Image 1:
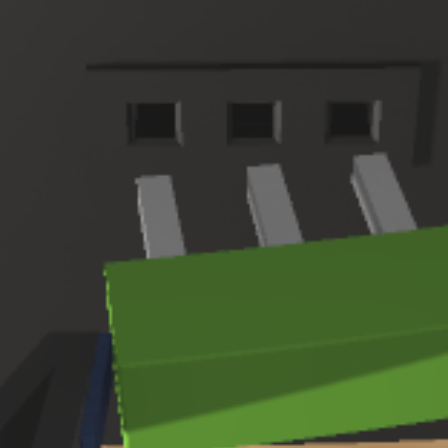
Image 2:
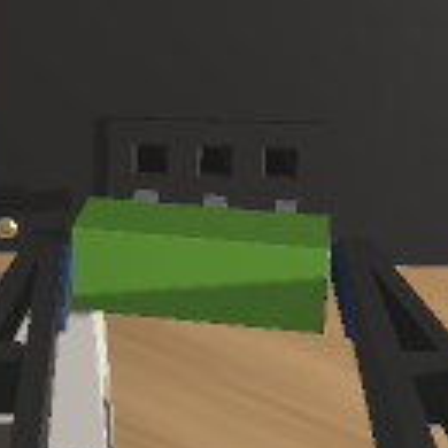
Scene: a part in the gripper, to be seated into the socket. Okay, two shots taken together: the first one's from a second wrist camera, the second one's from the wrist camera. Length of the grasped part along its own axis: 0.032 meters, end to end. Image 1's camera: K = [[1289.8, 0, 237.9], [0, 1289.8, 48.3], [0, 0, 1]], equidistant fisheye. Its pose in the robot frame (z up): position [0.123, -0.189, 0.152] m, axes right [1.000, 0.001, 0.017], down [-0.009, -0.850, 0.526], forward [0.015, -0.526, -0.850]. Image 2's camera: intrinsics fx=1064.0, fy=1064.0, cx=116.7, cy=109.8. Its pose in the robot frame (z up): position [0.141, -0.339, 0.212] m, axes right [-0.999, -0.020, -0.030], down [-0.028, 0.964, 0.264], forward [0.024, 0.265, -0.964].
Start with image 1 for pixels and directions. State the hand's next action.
Swing the part's rear end 8 degrees left, pivoting on its leading end. Move the part 0.7 mm left and 3.0 mm farther from the camera. Then guide it straight in.
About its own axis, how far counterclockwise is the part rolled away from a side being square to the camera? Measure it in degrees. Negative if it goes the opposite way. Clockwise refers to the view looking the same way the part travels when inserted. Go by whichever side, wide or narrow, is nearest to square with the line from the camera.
-13
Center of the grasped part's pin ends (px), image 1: (262, 178)
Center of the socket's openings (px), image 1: (253, 123)
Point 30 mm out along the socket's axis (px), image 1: (261, 292)
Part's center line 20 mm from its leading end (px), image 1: (298, 301)
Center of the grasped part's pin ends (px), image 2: (215, 205)
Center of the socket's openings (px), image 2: (214, 162)
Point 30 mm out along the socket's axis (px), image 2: (225, 221)
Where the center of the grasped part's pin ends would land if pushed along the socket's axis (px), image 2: (210, 177)
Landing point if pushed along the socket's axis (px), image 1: (258, 103)
